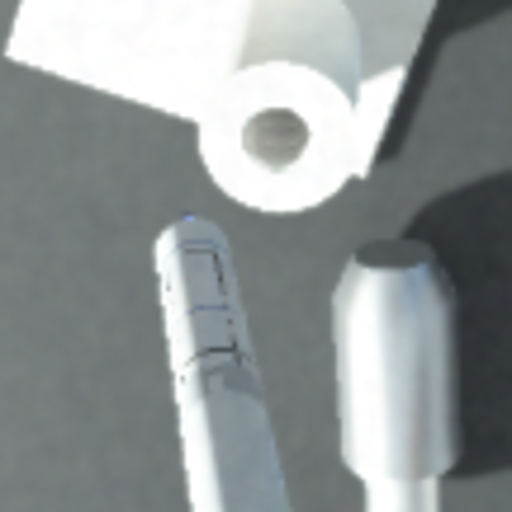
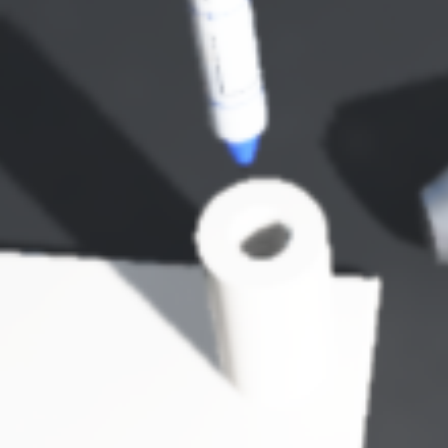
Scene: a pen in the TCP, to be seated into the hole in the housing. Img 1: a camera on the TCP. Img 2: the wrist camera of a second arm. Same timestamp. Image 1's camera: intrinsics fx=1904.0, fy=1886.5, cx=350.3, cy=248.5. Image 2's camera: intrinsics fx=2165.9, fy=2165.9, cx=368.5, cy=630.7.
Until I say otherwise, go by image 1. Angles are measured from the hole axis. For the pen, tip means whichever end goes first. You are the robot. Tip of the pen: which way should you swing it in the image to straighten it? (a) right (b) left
a
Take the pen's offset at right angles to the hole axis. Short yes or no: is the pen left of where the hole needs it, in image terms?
Yes
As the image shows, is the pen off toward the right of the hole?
No
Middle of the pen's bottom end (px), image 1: [186, 216]
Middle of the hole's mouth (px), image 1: [279, 138]
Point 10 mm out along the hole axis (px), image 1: [275, 166]
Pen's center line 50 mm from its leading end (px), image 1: [226, 428]
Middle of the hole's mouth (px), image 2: [261, 234]
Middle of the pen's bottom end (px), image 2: [245, 169]
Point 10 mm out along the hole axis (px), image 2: [256, 198]
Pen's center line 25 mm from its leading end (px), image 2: [224, 37]
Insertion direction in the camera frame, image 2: [0.03, 0.38, 0.93]
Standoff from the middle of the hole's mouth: 31 mm
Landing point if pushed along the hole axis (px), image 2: [262, 284]
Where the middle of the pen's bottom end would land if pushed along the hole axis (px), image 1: [209, 123]
